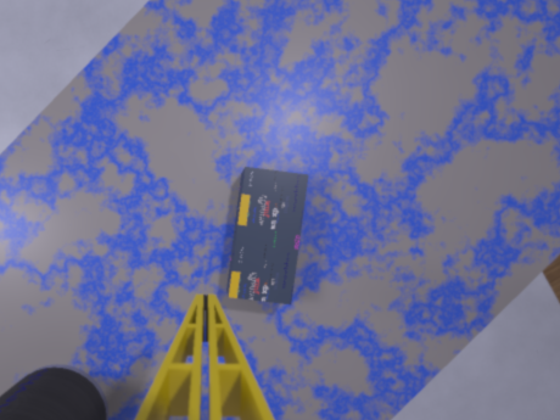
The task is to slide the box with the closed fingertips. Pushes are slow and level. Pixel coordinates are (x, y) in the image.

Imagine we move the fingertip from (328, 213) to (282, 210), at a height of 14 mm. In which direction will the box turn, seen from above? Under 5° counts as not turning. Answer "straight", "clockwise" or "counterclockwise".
counterclockwise
